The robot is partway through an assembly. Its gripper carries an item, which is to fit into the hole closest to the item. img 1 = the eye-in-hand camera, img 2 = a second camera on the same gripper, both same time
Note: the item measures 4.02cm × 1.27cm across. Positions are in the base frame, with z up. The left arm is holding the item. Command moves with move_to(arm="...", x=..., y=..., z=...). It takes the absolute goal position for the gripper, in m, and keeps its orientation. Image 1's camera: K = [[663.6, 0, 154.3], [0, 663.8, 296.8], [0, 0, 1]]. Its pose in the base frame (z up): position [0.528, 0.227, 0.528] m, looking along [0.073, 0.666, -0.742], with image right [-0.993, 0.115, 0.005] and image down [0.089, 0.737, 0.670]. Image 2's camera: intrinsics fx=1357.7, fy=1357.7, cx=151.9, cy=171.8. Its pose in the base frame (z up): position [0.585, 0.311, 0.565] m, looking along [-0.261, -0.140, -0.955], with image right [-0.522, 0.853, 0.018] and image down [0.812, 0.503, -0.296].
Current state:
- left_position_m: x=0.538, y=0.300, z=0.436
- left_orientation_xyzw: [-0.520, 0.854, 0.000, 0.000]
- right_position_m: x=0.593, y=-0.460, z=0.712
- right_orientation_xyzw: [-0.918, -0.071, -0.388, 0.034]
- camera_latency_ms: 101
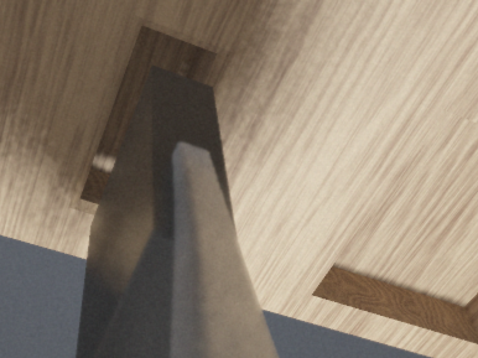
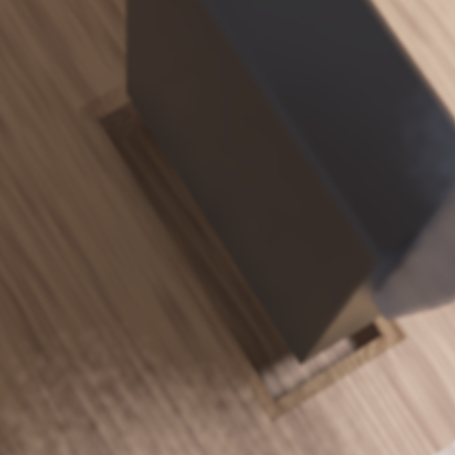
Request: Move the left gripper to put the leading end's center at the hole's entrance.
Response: move_to(arm="left", x=0.539, y=0.299, z=0.427)

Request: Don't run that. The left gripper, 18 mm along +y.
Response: move_to(arm="left", x=0.538, y=0.318, z=0.436)
